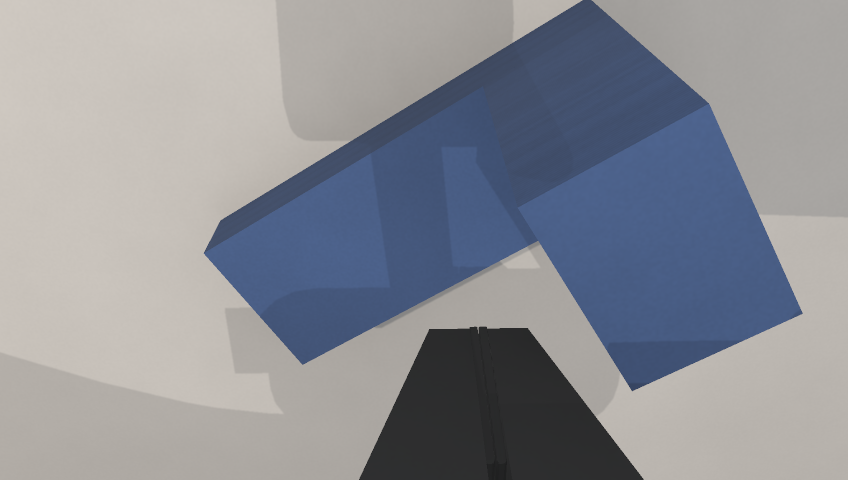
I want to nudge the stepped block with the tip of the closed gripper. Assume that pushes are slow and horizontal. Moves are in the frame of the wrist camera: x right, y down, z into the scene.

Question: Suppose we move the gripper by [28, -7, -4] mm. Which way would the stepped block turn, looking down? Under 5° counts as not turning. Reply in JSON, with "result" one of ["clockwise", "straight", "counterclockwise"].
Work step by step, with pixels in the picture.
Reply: The push goes from [477, 344] to [648, 304].
In the picture, it goes mostly right.
The center of mass is at [509, 189]. Projected to the push's height, it's at [532, 271].
The push's line passes below the center of mass.
Pushing right, below the center of mass, turns it counterclockwise.
Answer: {"result": "counterclockwise"}

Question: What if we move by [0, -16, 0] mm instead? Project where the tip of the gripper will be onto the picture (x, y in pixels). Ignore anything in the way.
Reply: [477, 253]

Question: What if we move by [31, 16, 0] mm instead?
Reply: [655, 437]
